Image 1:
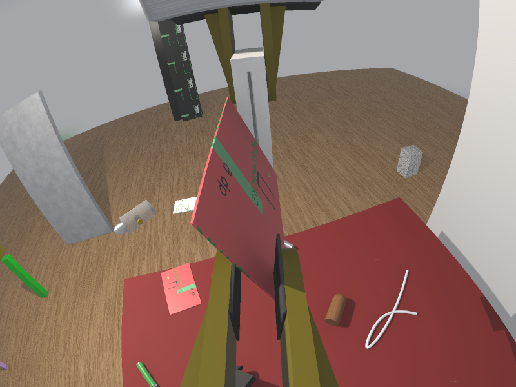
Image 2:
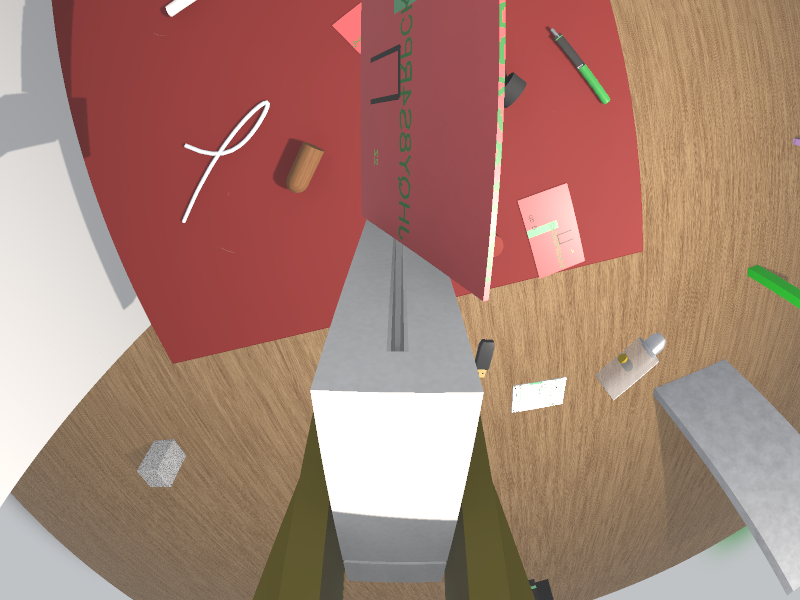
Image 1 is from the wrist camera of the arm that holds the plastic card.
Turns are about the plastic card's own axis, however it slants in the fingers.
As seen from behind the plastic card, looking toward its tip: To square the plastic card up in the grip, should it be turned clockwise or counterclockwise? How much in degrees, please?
clockwise, 28°

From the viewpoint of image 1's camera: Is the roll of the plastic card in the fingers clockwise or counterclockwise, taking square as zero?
counterclockwise
